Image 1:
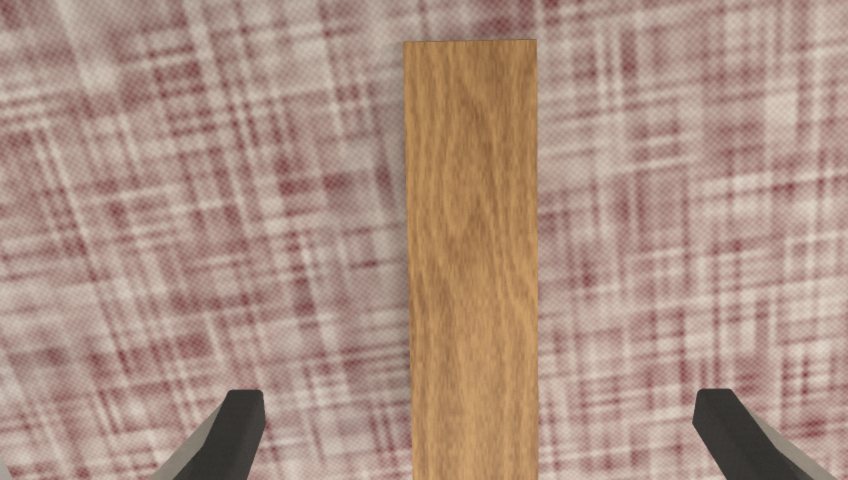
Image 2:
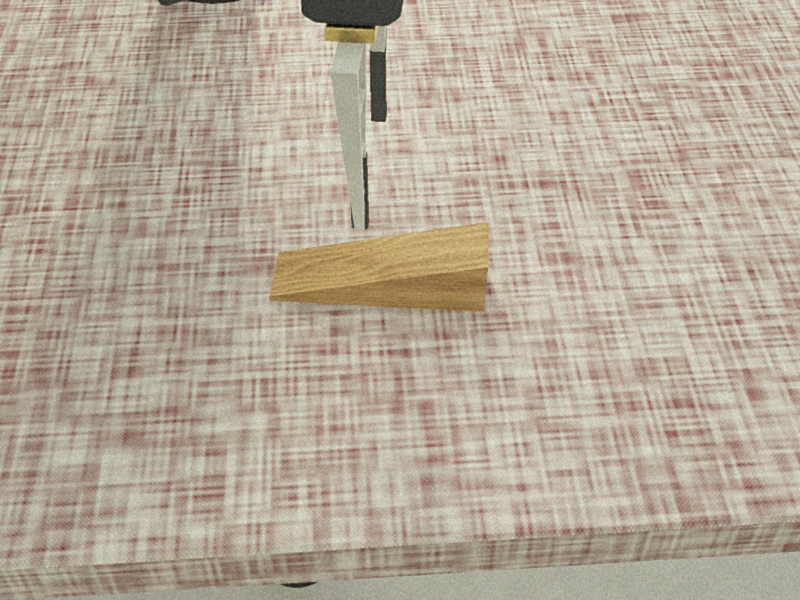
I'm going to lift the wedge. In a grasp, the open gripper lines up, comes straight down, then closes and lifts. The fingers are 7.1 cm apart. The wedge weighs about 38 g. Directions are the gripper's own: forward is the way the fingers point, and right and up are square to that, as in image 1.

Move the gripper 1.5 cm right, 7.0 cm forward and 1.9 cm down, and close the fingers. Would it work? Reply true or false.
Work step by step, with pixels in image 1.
Open fingertips: [380, 315] and [642, 315]
Their height above the table: 1.0 cm
Way in: clear.
The fingers overlap it by 1.3 cm from their tips.
Width at the pads: 3.2 cm
Once gripped, the pads press on it head-on.
Weight: about 38 g
Center of mass: [470, 314], 0.1 cm horizontally from the middle of where it's gripped
The pads can hold that.
Answer: true

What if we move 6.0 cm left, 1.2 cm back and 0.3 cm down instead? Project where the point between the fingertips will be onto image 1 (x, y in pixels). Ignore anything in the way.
[82, 470]

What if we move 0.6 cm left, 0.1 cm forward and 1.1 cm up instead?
[442, 344]
